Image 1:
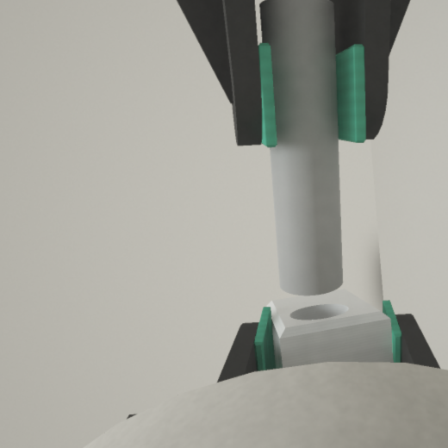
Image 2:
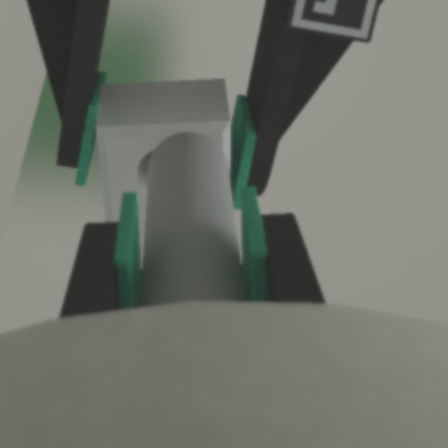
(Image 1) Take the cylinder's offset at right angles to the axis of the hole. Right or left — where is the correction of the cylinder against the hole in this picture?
Right

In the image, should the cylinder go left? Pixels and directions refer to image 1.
No

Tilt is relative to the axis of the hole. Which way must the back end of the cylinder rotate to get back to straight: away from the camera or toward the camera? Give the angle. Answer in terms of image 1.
Away from the camera, 13°

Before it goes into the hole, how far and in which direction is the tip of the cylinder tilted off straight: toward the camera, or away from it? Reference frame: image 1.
13° away from the camera

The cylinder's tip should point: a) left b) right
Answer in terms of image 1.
b

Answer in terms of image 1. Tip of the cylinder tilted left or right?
Left

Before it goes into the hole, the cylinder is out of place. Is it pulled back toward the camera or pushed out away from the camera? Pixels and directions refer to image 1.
Pulled back
